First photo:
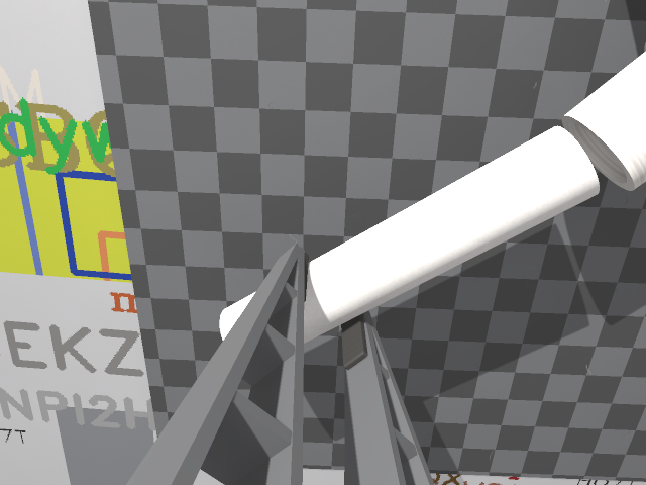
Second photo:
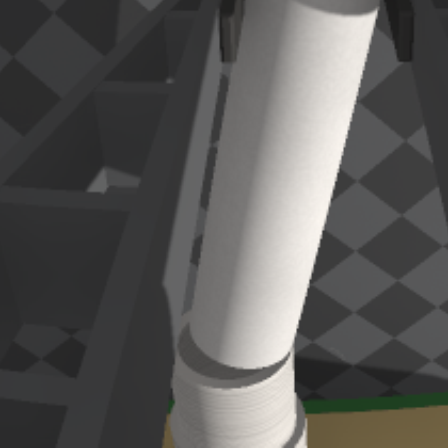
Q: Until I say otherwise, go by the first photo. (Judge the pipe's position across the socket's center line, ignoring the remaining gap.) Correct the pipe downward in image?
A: Yes
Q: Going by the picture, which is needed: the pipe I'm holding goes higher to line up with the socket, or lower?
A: lower
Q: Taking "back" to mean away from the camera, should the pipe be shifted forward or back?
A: back
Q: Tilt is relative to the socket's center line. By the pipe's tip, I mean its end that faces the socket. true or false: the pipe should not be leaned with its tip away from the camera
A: true
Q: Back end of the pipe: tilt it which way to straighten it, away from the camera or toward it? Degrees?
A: Away from the camera, 6°
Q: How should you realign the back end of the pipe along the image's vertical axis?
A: Tilt it down
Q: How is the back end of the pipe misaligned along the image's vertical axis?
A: Tilted up
